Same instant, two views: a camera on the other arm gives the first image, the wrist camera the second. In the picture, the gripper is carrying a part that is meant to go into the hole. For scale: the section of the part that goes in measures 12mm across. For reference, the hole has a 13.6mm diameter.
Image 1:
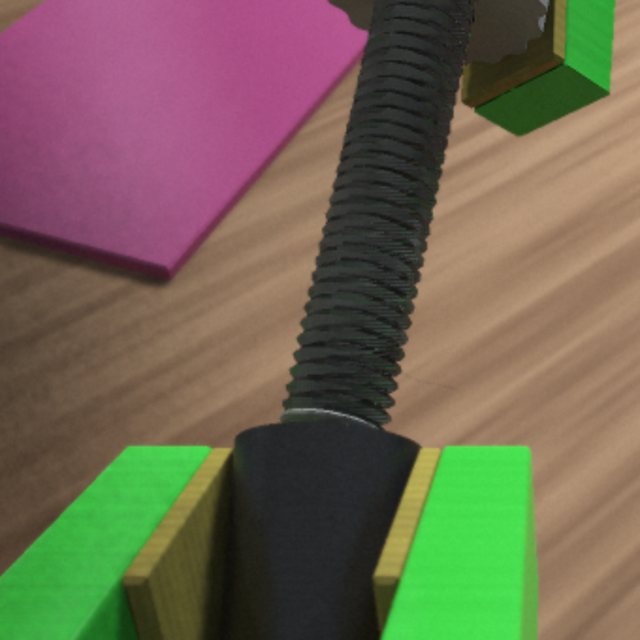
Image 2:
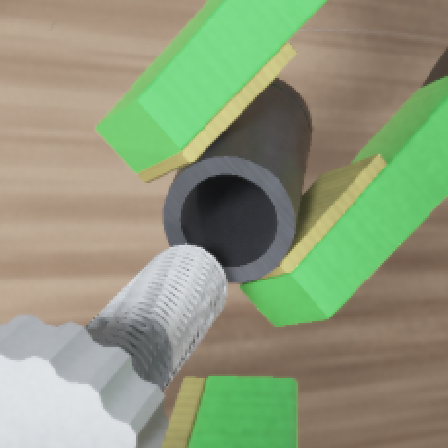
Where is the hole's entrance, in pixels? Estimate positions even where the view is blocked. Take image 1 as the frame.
[331, 448]
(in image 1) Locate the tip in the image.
[332, 433]
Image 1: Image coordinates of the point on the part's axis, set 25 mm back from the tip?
[377, 227]
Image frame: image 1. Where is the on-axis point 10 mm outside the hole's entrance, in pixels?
[337, 355]
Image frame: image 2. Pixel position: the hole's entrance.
[228, 221]
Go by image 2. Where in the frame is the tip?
[188, 285]
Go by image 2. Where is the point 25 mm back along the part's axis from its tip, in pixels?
[136, 345]
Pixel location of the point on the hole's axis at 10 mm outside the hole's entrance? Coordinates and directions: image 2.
[220, 247]
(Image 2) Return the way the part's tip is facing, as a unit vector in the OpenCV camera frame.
[0.16, -0.41, 0.90]
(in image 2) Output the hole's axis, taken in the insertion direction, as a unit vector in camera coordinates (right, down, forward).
[0.05, -0.50, 0.86]
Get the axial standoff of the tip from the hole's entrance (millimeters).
4.3 mm
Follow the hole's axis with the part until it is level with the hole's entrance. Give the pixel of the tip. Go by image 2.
[192, 273]
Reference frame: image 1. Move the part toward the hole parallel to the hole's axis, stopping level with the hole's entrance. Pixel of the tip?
[330, 471]
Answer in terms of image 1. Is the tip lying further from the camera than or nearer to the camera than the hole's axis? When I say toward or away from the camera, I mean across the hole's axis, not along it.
further
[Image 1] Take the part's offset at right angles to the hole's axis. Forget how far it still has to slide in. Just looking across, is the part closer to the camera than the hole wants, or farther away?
farther away
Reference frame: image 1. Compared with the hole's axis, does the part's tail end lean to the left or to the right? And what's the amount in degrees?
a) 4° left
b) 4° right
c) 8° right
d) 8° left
c
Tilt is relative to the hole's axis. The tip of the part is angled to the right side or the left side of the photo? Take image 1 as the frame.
It is angled to the left side.
